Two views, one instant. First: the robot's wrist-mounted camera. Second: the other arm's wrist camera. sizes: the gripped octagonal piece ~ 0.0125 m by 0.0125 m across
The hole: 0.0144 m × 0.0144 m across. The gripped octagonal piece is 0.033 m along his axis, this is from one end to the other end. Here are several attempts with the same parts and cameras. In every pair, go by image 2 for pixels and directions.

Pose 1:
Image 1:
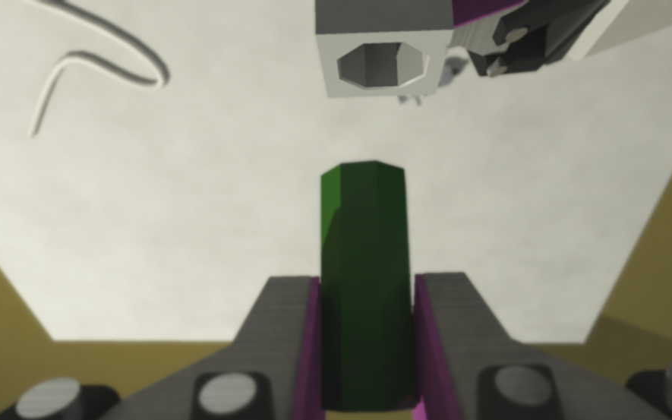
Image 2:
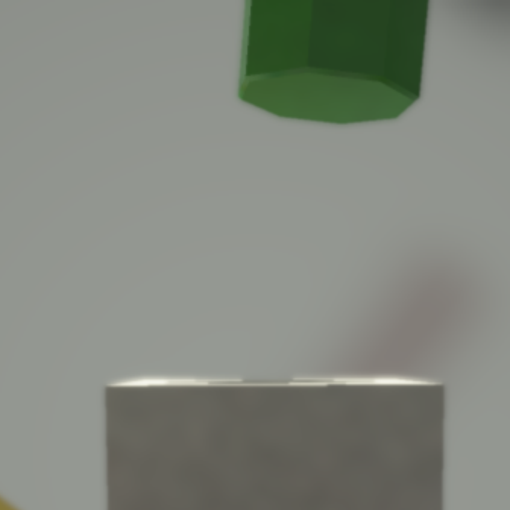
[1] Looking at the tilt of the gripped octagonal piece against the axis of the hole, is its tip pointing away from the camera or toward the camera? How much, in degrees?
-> 0 degrees

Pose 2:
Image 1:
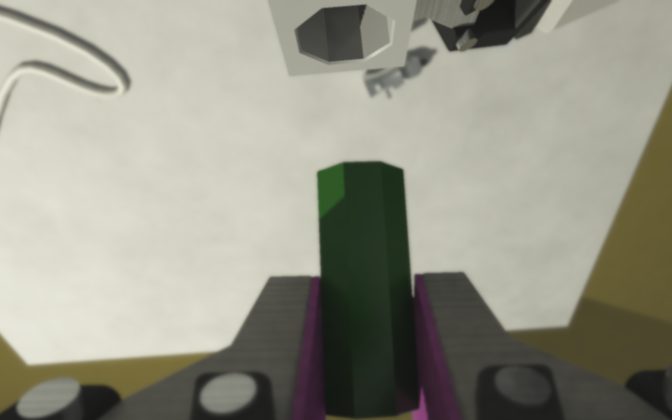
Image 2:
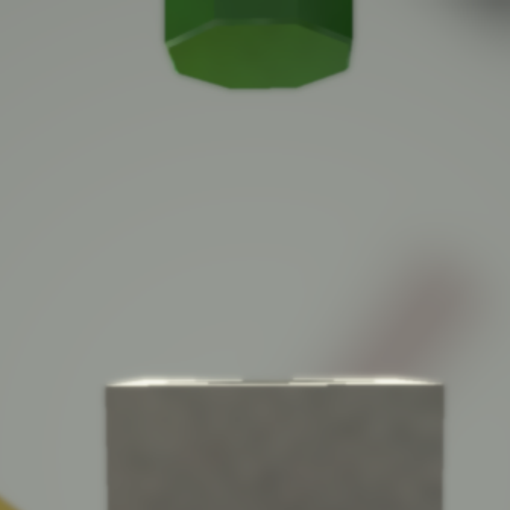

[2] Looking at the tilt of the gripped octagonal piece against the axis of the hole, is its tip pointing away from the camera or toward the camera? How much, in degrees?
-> Toward, 3 degrees

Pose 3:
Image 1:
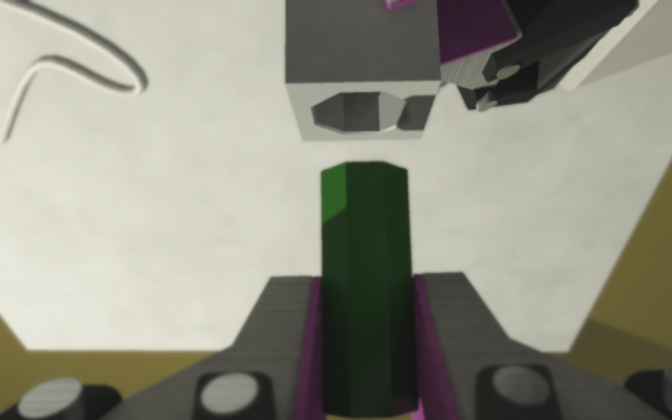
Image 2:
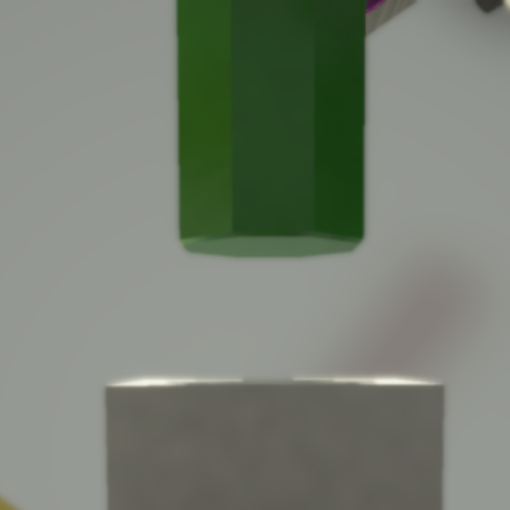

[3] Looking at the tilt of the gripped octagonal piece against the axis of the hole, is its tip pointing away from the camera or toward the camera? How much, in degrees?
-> 0 degrees
